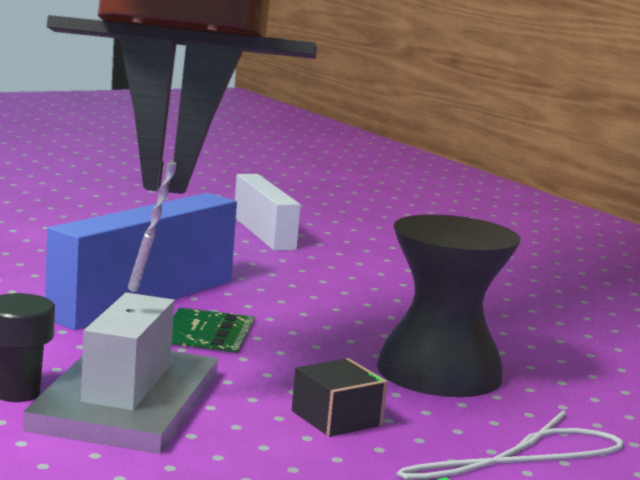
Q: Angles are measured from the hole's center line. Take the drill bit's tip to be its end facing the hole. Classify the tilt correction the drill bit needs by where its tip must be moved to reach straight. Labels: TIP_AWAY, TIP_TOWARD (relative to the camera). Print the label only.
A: TIP_TOWARD
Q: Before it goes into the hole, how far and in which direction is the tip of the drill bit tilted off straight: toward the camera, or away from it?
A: 13.4° away from the camera
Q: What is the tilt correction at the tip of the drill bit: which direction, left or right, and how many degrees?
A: Right, 12.4°
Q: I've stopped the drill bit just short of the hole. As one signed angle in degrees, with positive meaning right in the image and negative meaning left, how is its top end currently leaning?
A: 12.4°
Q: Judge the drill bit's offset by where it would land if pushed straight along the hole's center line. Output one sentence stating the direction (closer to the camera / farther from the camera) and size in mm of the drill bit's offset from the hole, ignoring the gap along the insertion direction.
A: The drill bit is 2.8 mm closer to the camera.
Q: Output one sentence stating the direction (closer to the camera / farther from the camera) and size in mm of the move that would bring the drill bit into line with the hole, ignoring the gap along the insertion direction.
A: Move it 2.8 mm farther from the camera.
